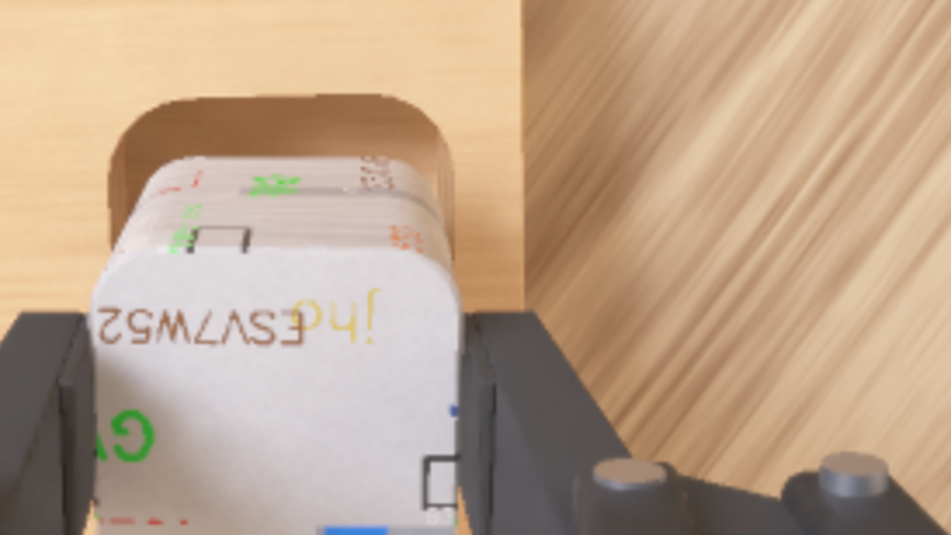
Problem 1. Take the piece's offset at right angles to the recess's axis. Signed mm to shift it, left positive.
1 mm

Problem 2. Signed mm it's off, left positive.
-1 mm

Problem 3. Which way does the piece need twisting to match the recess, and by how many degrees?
Counterclockwise, 2°

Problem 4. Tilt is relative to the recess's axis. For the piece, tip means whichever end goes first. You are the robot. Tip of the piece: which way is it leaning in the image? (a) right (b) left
a

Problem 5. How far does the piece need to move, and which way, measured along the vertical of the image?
1 mm toward the top

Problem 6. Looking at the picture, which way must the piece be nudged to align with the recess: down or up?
Up
